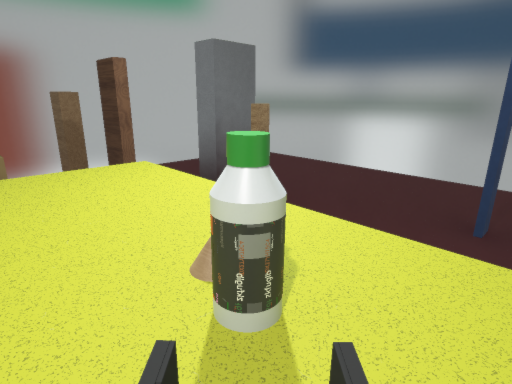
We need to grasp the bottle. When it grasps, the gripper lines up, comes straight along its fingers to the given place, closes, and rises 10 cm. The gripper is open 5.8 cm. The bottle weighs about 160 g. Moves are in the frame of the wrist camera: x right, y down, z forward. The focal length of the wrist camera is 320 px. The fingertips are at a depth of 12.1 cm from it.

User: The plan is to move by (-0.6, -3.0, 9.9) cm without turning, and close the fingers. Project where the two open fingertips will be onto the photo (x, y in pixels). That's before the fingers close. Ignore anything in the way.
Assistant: (204, 241) and (288, 242)

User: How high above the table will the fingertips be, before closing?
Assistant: 5.7 cm

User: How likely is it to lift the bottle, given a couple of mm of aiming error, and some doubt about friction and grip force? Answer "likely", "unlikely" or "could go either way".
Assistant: likely
